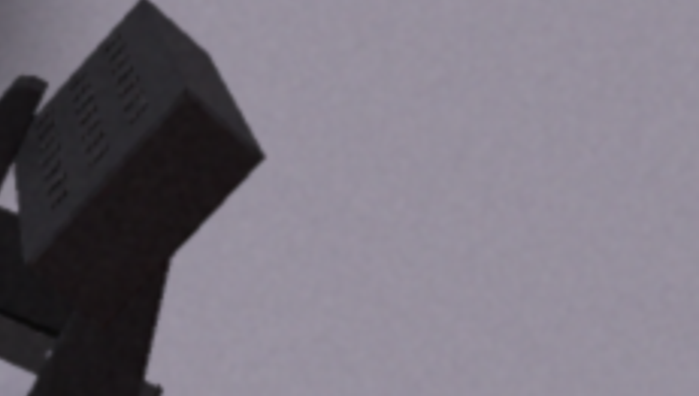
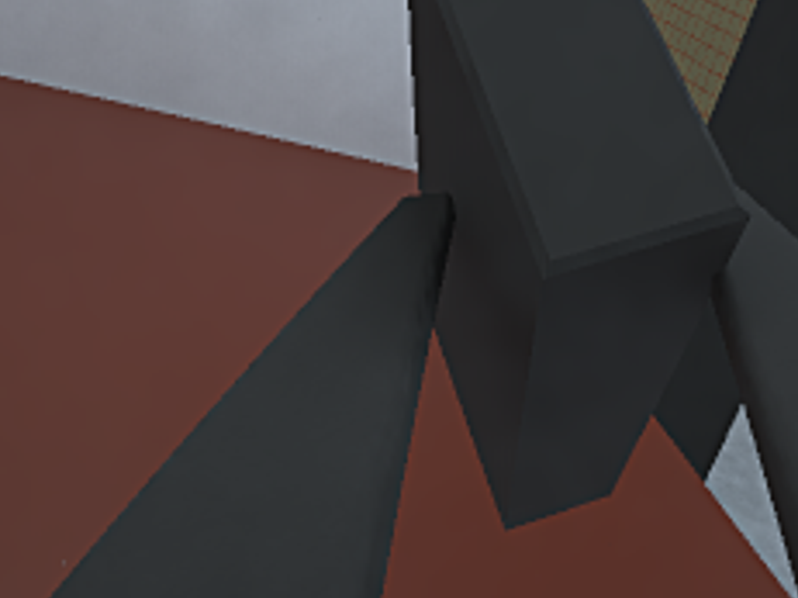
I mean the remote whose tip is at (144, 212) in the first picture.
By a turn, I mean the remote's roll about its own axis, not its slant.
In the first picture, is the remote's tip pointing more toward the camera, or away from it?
toward
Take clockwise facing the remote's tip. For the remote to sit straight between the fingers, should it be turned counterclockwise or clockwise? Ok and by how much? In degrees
18° counterclockwise
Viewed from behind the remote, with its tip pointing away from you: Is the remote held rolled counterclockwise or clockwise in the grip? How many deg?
18° counterclockwise
